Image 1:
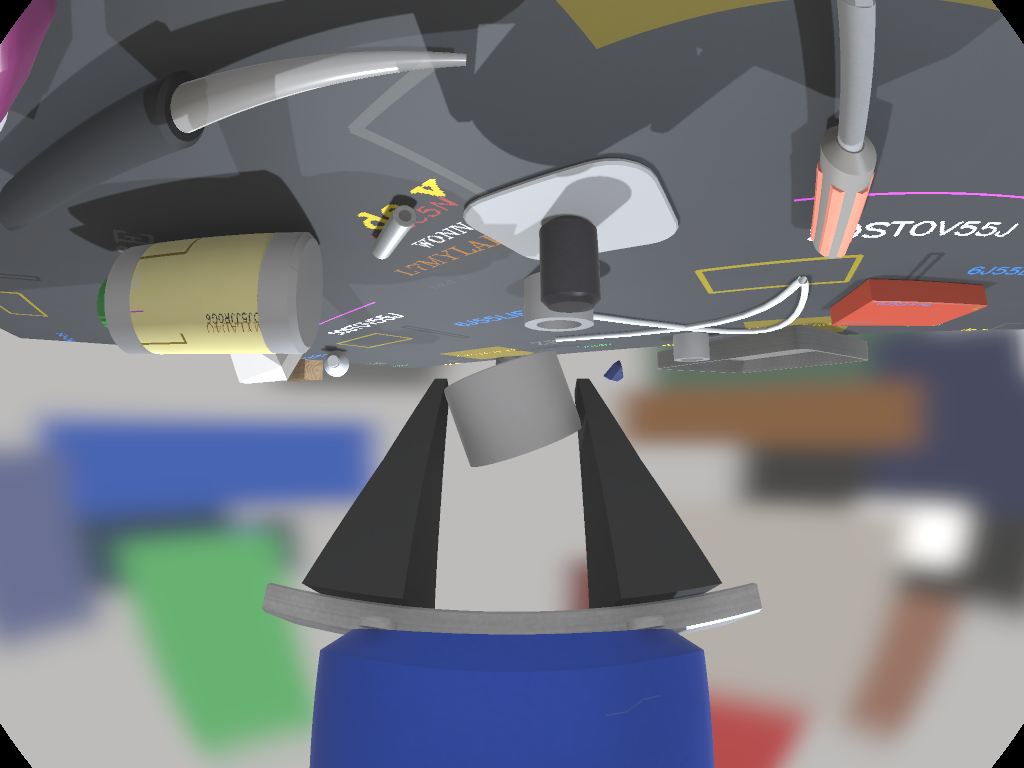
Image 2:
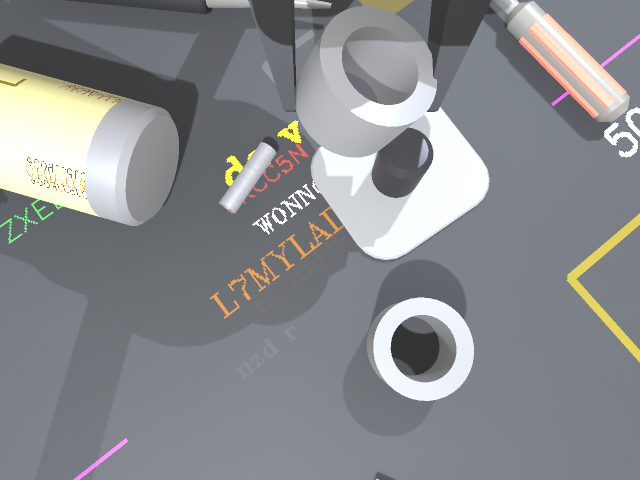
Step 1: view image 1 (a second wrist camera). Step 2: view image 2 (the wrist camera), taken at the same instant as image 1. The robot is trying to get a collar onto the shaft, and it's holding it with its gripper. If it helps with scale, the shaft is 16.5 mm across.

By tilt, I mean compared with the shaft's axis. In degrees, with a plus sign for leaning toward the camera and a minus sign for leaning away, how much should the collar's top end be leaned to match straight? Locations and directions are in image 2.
+6.7°
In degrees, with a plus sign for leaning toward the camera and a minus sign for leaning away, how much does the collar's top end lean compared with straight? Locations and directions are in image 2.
-6.7°
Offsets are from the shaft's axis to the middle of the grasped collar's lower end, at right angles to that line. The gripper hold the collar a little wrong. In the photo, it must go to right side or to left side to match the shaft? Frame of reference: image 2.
Right side
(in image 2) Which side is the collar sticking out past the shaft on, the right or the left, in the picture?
left
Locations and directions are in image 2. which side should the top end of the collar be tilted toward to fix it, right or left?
left
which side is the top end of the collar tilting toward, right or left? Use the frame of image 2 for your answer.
right
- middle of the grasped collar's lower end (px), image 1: (499, 371)
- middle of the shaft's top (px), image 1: (571, 307)
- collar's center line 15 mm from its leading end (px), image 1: (520, 428)
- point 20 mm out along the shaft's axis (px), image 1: (572, 381)
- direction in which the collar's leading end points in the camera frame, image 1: [-0.34, -0.94, 0.06]
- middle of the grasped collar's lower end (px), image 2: (347, 105)
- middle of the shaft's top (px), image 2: (407, 150)
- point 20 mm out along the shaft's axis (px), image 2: (421, 120)
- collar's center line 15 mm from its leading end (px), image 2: (372, 75)
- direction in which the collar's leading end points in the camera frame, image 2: [-0.34, 0.19, 0.92]
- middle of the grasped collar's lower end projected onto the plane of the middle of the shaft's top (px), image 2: (343, 133)
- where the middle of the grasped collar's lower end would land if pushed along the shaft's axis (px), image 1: (499, 301)
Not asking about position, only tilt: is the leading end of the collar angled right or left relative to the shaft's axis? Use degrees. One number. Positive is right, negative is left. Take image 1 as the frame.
-19.7
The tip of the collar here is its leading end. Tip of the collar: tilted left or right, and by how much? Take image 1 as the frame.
Left by 19.7°
